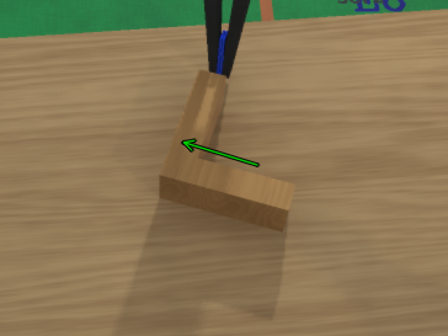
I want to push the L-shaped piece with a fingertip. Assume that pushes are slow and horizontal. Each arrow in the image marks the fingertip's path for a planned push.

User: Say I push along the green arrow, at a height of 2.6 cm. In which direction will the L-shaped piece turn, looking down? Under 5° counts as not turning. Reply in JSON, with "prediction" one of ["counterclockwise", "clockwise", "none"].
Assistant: {"prediction": "none"}
